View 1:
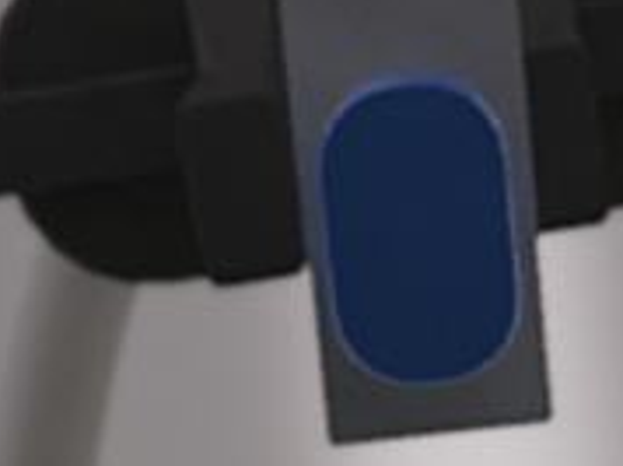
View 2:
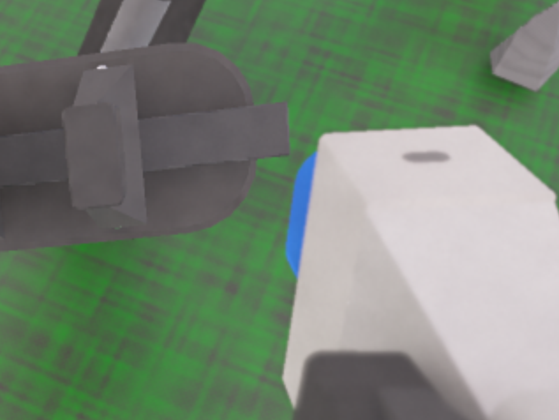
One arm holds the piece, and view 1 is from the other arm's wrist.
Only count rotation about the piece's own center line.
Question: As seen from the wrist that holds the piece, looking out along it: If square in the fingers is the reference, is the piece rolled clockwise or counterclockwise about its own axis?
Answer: Counterclockwise
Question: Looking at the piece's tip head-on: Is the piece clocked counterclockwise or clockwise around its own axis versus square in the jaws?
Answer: Clockwise
